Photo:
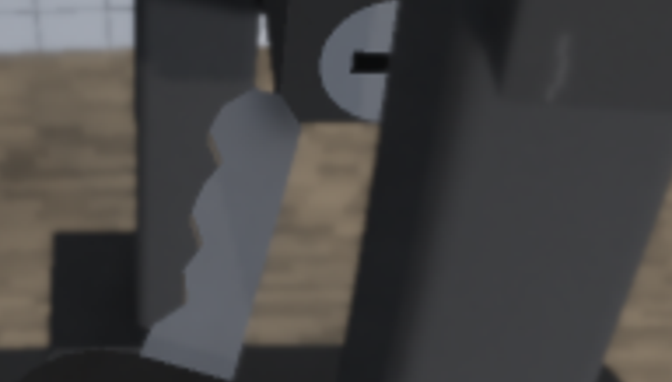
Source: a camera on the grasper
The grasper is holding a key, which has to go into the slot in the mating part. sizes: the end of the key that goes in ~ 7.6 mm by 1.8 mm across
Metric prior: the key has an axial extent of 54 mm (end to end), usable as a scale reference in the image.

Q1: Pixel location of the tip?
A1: x=266, y=97

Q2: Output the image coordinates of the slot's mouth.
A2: x=397, y=63

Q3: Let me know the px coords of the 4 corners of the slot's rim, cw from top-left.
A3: x=352, y=51, x=444, y=54, x=440, y=75, x=350, y=72

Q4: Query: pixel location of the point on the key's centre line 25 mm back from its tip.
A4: x=194, y=336

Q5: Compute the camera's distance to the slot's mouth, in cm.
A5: 12.2 cm

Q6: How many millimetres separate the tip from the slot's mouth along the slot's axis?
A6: 0.7 mm

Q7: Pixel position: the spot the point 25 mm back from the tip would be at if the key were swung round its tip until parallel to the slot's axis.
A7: x=290, y=307

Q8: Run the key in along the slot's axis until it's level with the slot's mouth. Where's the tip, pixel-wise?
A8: x=265, y=92

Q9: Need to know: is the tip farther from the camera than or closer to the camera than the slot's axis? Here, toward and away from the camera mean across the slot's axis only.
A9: Farther

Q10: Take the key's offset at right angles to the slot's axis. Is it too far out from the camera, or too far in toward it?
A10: Too far out from the camera, 0.9 mm.

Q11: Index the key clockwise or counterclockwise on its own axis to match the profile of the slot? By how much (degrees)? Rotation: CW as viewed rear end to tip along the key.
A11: Counterclockwise, 6 degrees

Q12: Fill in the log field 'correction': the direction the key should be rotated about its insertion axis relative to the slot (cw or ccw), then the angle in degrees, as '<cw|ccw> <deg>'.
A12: ccw 6

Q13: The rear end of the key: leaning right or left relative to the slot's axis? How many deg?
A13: Left, 19 degrees

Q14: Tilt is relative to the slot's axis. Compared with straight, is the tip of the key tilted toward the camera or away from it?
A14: The tip is tilted 8° toward the camera.

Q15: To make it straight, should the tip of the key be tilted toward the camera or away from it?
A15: The tip should be tilted 8° away from the camera.

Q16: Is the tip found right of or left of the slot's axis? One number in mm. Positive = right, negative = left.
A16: -11.8
